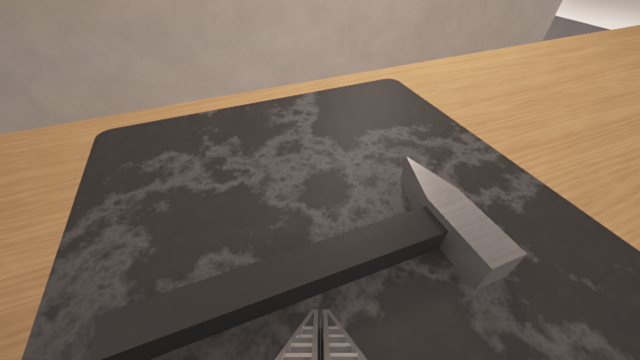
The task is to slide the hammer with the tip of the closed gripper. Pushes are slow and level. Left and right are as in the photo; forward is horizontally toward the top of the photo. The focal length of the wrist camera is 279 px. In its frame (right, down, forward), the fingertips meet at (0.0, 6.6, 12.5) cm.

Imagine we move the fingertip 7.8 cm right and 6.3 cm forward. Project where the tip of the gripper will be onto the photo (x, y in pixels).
(447, 216)

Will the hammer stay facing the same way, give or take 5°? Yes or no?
No
